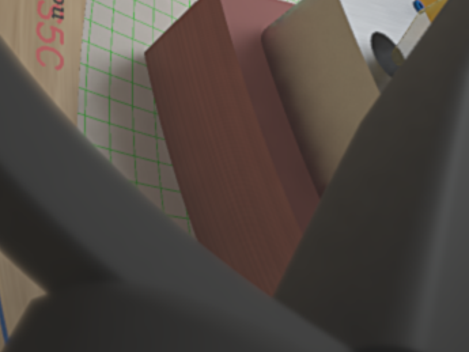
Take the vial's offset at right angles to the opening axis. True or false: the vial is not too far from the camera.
False
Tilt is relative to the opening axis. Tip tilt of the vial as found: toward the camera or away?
As found, the tip is tilted 5° away from the camera.
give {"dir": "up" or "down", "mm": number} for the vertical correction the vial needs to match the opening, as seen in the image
{"dir": "up", "mm": 1}
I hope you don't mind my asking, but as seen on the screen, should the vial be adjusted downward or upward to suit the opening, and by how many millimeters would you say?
Upward, 1 mm
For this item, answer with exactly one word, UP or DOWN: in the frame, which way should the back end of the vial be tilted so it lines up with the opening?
UP
